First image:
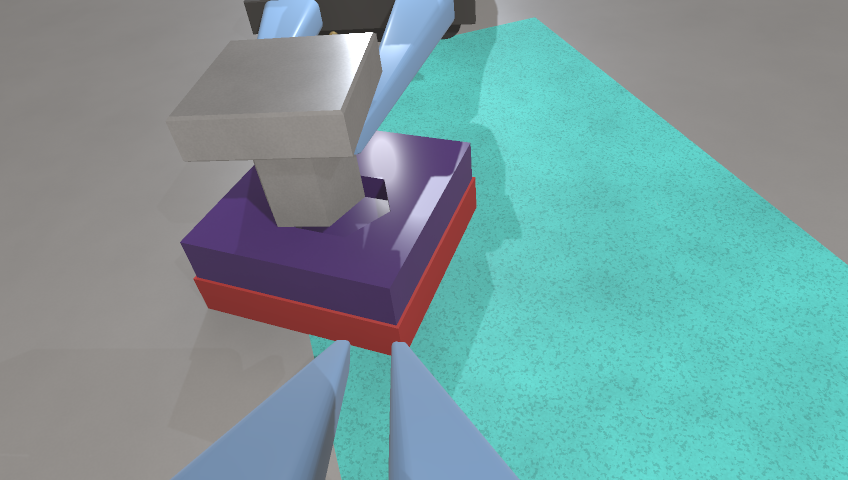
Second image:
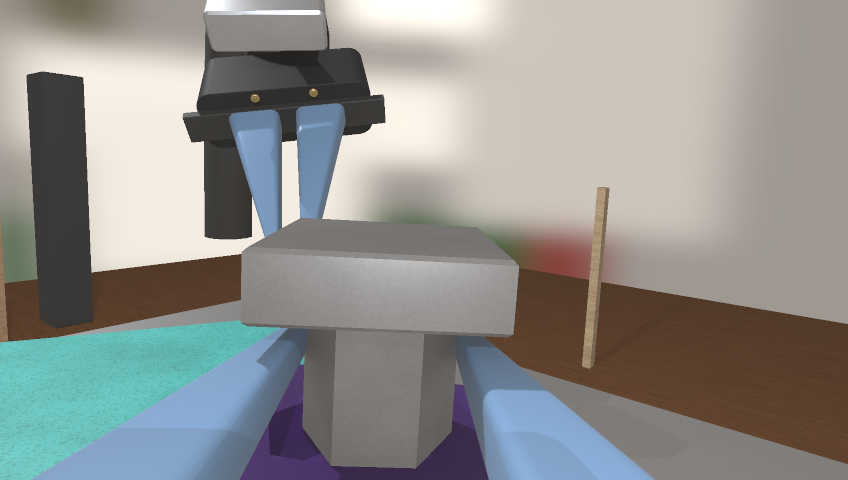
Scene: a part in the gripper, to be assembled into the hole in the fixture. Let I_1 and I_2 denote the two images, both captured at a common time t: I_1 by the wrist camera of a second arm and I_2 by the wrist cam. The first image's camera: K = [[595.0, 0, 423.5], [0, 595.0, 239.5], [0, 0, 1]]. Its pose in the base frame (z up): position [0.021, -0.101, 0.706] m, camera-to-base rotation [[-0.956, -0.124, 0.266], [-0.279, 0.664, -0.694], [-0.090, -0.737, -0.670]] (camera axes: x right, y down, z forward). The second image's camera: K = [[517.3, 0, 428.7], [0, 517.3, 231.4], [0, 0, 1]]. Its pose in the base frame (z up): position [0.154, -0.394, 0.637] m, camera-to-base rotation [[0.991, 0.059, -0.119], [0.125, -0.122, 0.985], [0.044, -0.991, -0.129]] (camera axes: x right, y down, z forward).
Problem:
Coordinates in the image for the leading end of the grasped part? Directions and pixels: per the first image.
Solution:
[315, 197]
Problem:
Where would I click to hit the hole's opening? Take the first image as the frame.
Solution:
[341, 202]
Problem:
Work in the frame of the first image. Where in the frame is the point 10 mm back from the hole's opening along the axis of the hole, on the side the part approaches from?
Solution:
[336, 181]
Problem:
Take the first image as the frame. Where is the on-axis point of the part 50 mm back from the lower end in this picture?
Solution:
[281, 81]
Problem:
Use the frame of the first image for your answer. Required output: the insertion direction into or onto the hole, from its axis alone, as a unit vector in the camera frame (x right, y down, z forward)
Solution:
[0.09, 0.74, 0.67]
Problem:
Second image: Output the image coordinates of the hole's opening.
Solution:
[337, 425]
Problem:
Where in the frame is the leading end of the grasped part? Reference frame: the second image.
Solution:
[377, 429]
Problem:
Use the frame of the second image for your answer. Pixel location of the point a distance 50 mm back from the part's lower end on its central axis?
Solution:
[386, 249]
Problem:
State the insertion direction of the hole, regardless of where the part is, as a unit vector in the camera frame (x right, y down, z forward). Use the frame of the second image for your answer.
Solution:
[-0.04, 0.99, 0.13]
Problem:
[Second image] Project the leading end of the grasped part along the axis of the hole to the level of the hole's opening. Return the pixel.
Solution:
[377, 431]
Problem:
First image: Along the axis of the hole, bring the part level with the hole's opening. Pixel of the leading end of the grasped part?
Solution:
[315, 198]
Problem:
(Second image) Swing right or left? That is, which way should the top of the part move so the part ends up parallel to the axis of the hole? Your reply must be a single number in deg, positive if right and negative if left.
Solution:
-1
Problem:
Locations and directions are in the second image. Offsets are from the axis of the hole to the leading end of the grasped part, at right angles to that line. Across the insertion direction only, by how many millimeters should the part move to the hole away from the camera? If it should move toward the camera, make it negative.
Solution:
+3.5 mm
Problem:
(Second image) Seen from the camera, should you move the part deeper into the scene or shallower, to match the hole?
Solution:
Deeper
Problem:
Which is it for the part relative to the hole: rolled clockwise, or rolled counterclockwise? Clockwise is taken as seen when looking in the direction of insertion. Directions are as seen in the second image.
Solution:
Counterclockwise
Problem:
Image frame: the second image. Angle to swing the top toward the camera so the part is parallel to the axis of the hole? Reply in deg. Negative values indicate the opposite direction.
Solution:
0
